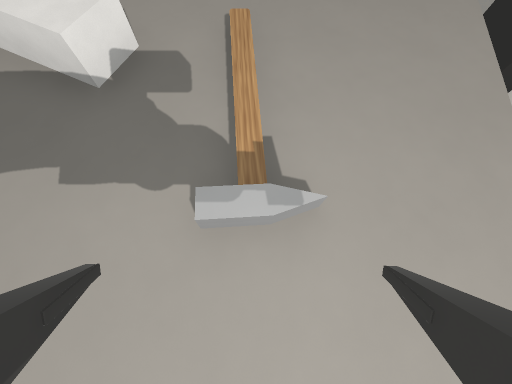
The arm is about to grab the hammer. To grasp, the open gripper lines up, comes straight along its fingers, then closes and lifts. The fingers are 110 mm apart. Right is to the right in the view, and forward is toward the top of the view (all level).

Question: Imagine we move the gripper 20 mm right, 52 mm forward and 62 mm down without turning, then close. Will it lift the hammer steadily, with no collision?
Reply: No.

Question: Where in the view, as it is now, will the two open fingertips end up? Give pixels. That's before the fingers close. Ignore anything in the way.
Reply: [196, 198] and [349, 201]

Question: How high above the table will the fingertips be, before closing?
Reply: 15 mm

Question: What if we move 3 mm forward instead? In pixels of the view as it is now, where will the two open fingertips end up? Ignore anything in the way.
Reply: [102, 260] and [381, 262]

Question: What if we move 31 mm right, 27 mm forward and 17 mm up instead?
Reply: [181, 186] and [471, 191]

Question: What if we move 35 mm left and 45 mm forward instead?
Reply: [44, 163] and [288, 168]
